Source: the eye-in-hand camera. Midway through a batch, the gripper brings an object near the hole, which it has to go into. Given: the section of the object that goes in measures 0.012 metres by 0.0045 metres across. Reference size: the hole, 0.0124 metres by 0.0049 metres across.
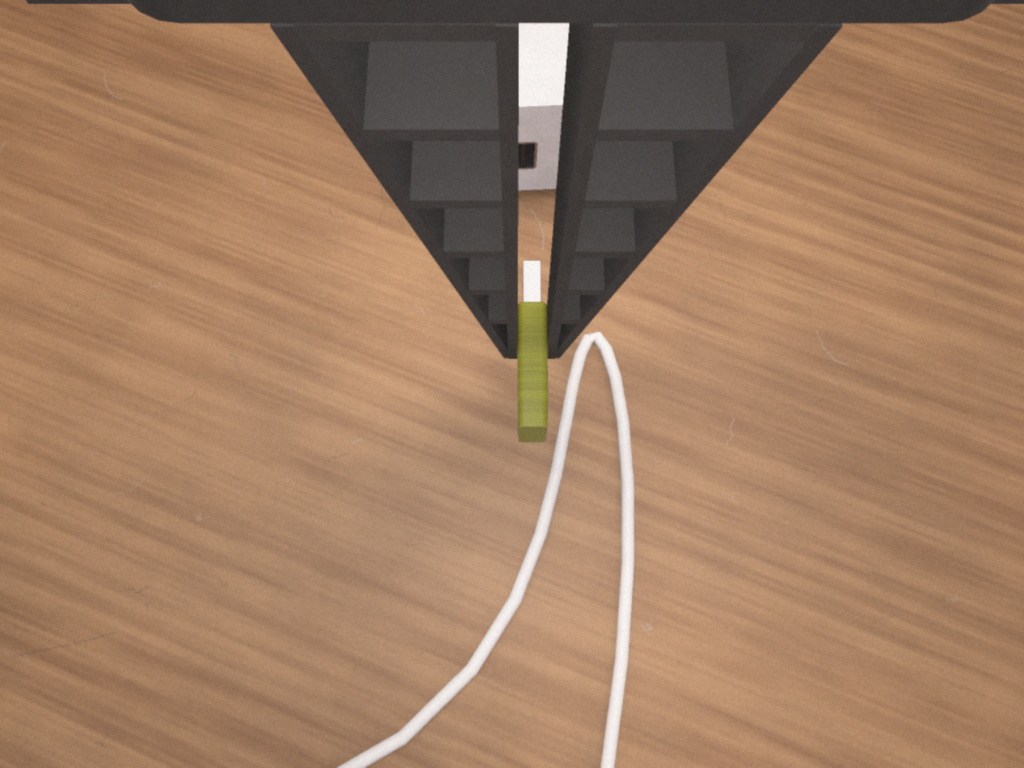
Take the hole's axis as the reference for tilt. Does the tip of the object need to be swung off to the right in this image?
No.
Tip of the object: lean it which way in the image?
Left
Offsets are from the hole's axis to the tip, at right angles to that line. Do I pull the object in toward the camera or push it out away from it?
Push it out away from the camera, 16.7 mm.
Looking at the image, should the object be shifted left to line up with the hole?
No
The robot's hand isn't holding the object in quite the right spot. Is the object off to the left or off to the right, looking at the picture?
It's off to the left.
